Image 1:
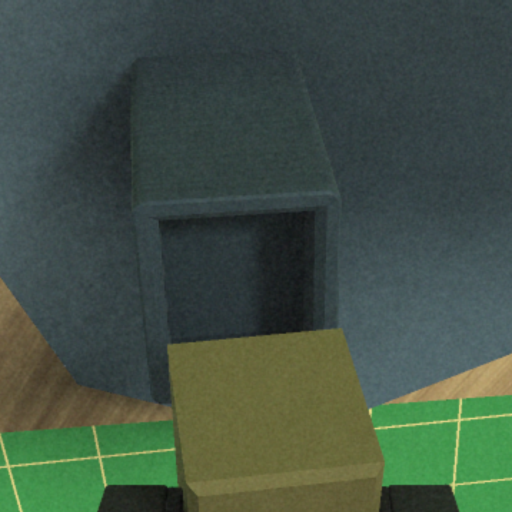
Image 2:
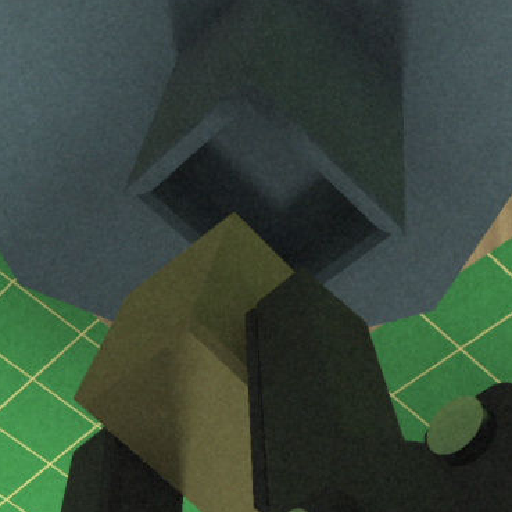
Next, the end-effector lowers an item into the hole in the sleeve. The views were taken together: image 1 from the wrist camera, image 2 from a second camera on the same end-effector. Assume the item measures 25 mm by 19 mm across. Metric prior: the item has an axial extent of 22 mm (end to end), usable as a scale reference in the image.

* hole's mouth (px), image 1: [241, 306]
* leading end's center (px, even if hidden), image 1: [254, 413]
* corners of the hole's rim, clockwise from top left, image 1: [158, 225], [316, 215], [313, 377], [173, 387]
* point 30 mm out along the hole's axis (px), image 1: [262, 454]
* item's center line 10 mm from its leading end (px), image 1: [267, 475]
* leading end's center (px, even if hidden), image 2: [252, 319]
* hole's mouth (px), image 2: [262, 214]
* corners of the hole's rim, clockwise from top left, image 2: [148, 196], [247, 108], [378, 233], [276, 308]
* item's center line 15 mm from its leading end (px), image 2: [225, 397]
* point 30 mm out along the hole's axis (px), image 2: [238, 346]
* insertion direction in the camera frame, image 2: [0.15, -0.58, 0.80]
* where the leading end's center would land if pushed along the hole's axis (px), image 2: [269, 218]
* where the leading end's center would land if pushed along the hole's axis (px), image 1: [238, 299]
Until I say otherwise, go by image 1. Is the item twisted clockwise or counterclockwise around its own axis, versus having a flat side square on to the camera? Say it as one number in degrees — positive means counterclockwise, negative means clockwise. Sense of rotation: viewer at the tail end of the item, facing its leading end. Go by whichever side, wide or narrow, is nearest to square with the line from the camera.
-8
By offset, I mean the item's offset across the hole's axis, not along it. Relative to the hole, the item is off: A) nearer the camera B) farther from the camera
A
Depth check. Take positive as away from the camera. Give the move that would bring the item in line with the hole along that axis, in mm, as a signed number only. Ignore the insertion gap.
+1.1
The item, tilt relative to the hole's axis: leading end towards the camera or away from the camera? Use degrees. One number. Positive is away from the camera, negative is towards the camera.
-5
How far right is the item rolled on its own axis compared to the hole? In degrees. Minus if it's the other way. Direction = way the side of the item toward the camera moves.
1
